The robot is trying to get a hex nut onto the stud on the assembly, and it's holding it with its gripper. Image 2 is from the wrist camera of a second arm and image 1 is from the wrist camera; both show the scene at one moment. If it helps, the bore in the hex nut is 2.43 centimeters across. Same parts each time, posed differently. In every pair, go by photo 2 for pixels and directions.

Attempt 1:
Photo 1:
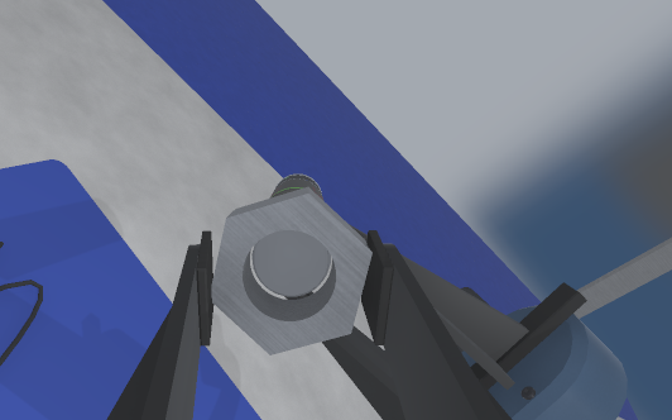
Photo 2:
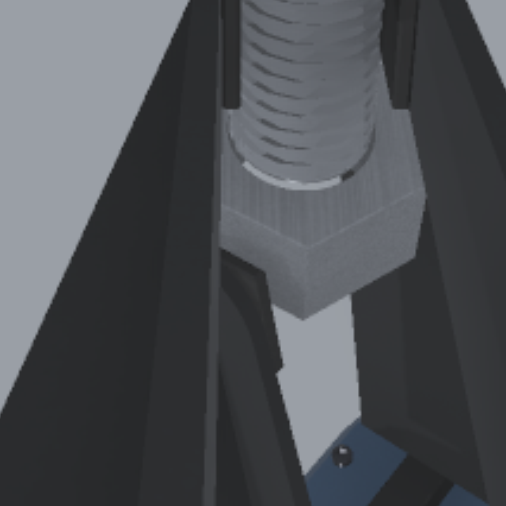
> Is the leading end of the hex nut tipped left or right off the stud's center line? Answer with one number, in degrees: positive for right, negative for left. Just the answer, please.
0

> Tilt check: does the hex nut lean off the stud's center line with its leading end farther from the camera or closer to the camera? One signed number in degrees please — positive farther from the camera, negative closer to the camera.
0

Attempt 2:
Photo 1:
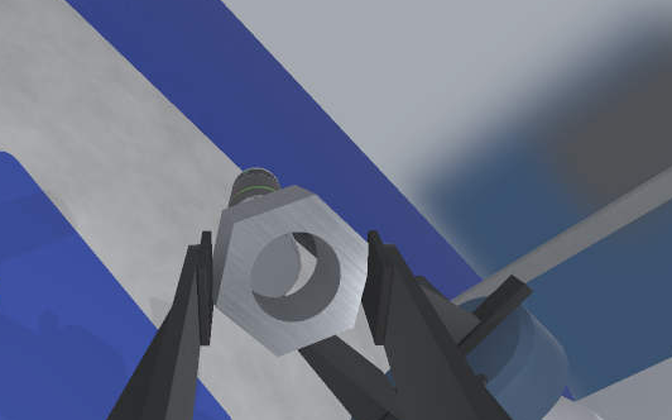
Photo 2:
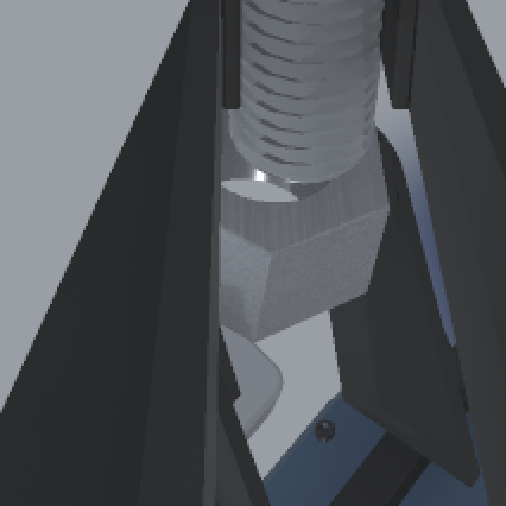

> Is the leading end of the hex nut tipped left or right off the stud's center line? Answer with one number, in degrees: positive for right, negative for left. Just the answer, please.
6

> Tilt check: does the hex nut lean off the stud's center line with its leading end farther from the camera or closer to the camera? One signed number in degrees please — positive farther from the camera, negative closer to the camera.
9

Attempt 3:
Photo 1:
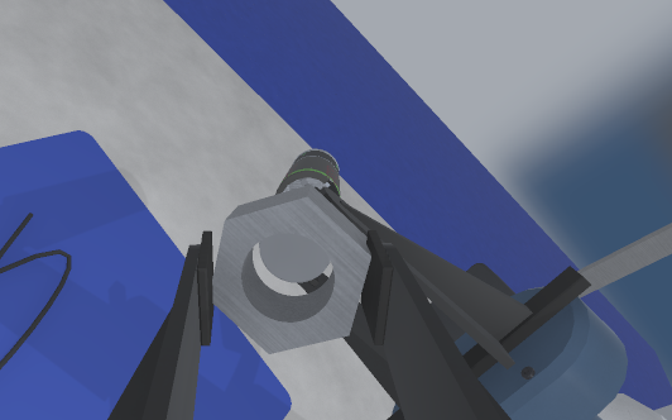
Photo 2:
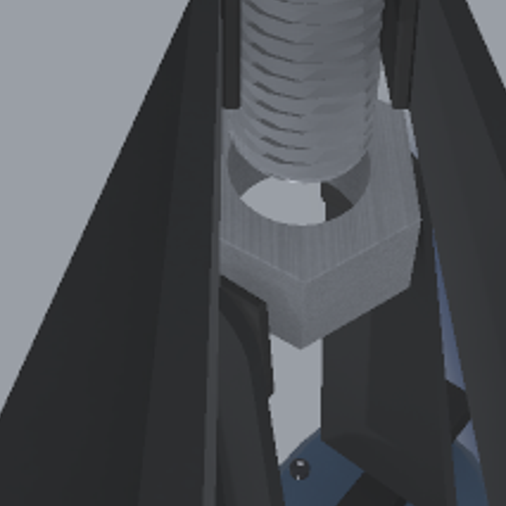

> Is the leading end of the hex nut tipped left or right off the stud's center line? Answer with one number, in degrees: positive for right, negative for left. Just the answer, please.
0

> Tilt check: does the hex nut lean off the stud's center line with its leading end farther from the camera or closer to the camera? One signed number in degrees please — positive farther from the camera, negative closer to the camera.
0

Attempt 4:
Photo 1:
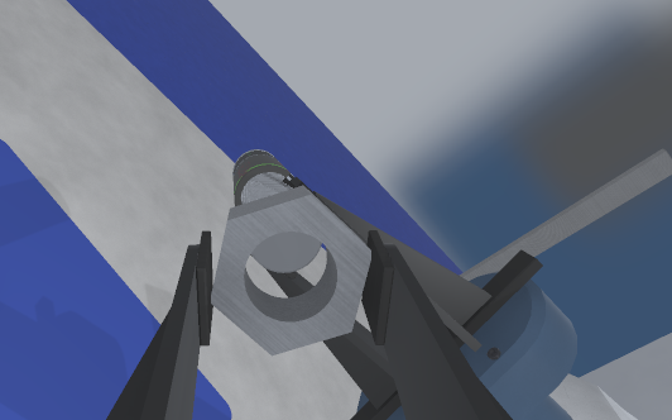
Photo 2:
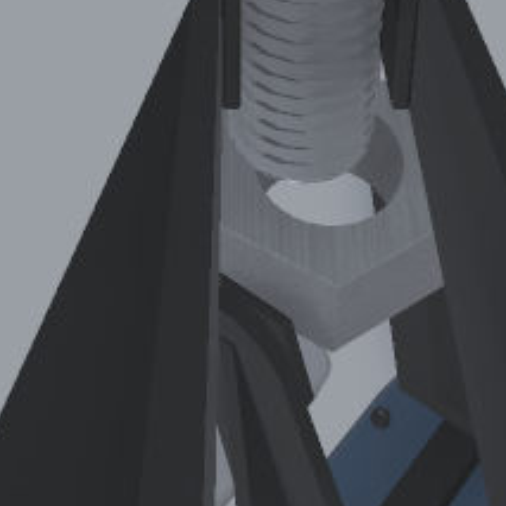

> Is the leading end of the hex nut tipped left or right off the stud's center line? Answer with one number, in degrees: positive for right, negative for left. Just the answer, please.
-1

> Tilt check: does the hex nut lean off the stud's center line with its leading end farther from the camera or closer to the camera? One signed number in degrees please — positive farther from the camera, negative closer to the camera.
-2
